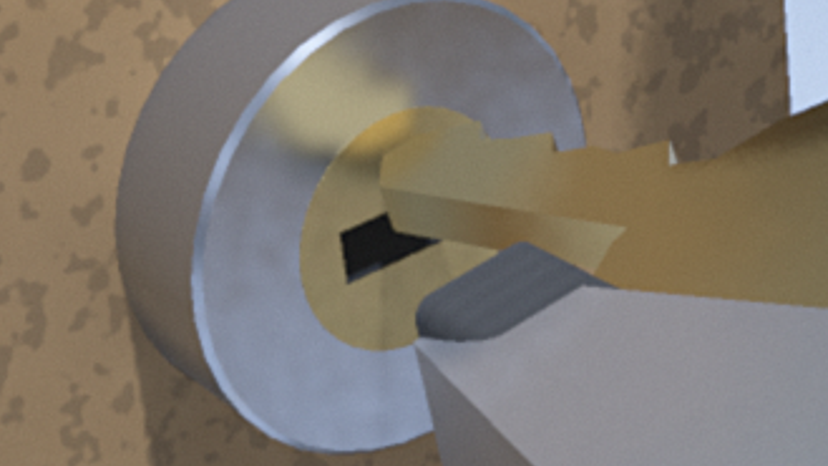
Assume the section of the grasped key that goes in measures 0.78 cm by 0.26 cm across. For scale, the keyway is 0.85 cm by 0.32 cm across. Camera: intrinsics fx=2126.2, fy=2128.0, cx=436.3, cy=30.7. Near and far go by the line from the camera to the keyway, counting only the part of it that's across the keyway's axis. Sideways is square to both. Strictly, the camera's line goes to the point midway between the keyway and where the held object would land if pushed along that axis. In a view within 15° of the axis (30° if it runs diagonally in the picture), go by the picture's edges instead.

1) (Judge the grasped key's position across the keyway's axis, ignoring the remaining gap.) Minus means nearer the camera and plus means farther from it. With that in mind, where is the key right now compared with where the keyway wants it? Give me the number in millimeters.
-3 mm
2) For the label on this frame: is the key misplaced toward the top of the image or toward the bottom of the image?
Top
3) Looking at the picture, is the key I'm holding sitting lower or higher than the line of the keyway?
higher
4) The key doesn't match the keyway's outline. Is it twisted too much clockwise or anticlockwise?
anticlockwise
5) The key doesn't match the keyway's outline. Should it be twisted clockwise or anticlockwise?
clockwise
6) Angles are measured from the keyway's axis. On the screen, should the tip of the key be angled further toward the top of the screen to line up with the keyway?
Yes
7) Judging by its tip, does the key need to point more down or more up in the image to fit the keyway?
up
